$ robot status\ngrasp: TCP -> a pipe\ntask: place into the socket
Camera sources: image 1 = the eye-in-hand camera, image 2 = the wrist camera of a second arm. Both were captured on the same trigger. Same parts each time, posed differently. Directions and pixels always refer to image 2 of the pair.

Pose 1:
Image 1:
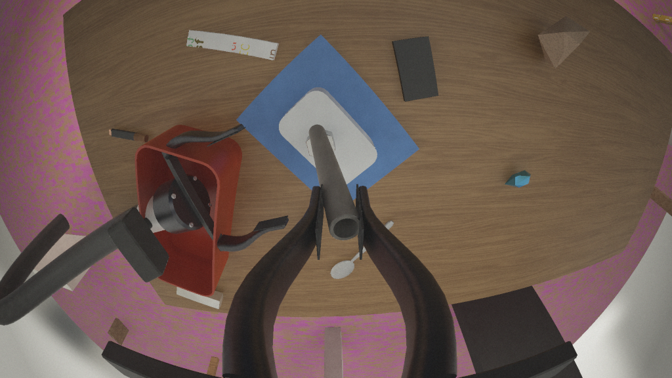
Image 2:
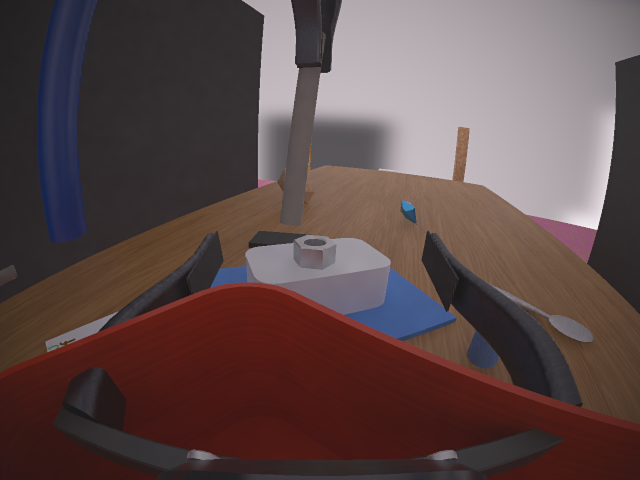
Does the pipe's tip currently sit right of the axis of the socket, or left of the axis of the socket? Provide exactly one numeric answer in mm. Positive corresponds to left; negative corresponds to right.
15

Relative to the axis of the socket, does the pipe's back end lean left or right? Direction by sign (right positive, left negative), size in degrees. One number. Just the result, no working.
5

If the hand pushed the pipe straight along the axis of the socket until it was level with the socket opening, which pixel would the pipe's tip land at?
[290, 238]

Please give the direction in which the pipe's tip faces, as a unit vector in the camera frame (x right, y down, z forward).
[-0.12, 0.97, 0.23]

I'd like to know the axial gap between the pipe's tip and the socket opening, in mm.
10 mm

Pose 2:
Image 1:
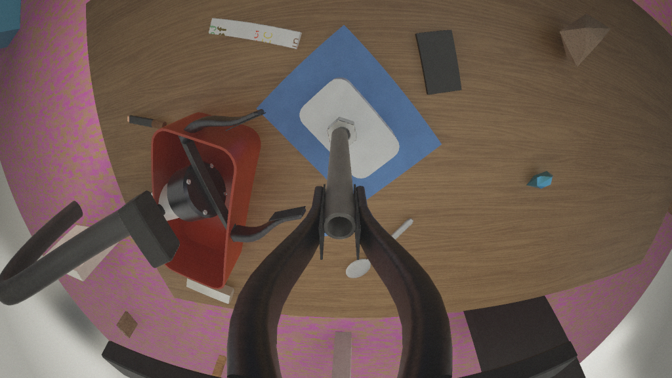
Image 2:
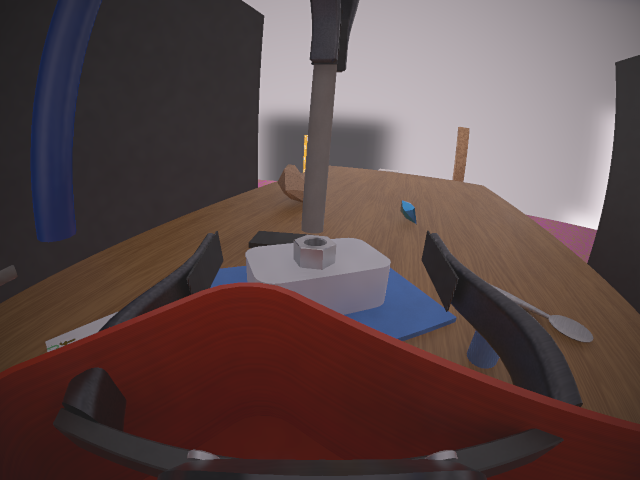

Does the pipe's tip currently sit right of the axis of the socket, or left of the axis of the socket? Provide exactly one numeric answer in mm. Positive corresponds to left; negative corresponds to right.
2

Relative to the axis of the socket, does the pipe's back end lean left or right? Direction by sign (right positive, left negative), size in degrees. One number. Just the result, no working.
2

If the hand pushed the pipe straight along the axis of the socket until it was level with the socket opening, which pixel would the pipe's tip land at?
[311, 242]

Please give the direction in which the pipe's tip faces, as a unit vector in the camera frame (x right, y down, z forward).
[-0.08, 0.95, 0.31]

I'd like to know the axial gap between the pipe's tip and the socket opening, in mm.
8 mm

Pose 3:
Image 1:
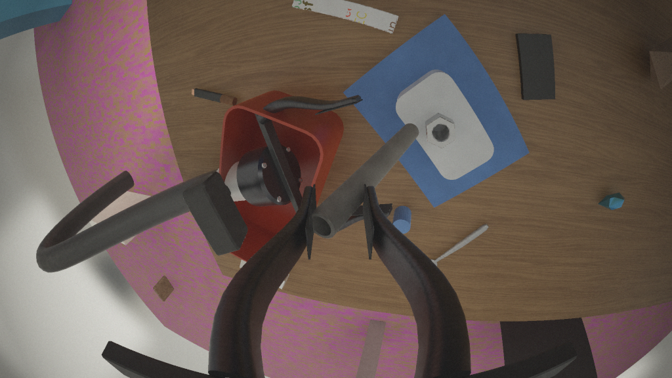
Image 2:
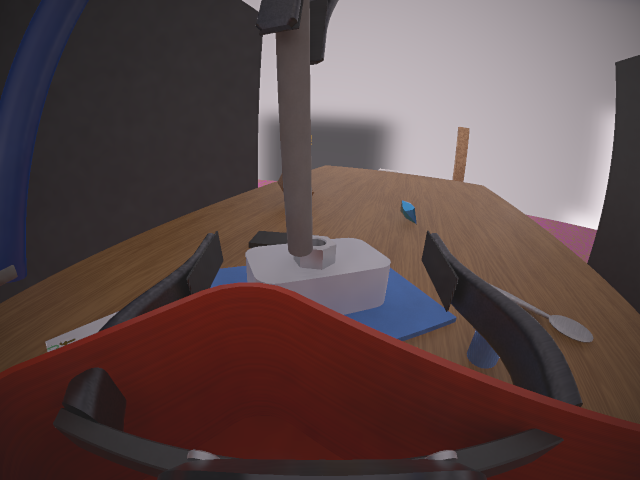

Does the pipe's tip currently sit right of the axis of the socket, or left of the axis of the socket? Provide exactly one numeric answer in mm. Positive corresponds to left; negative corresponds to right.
8

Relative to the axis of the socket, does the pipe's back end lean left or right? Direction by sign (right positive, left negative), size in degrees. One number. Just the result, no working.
-3

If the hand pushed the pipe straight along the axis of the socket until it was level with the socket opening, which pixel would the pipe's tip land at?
[300, 256]

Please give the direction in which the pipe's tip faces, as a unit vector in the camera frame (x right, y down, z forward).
[0.00, 0.80, 0.60]

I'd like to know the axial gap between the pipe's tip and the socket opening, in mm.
4 mm

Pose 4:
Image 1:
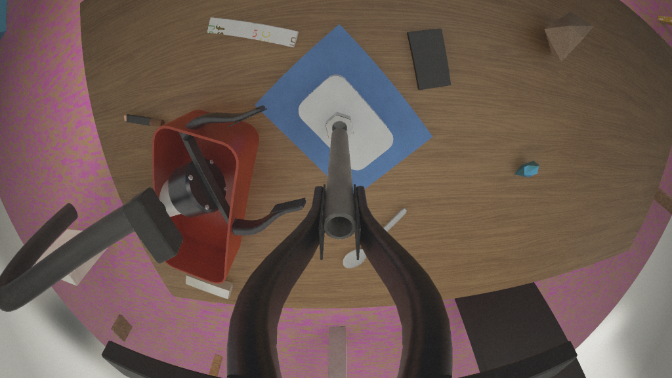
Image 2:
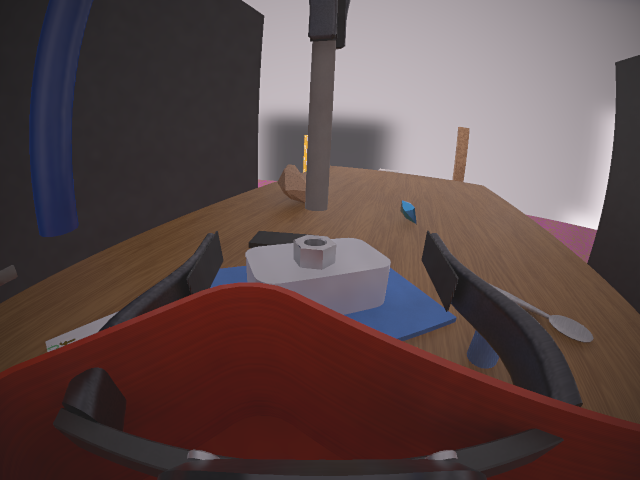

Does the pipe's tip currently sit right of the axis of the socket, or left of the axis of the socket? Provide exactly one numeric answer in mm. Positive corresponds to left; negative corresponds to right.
0

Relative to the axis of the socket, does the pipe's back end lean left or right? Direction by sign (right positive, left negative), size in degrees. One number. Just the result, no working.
0

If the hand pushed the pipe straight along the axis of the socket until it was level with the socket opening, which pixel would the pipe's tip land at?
[314, 241]

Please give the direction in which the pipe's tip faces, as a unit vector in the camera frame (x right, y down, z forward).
[-0.05, 0.93, 0.35]

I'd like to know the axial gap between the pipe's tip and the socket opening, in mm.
21 mm
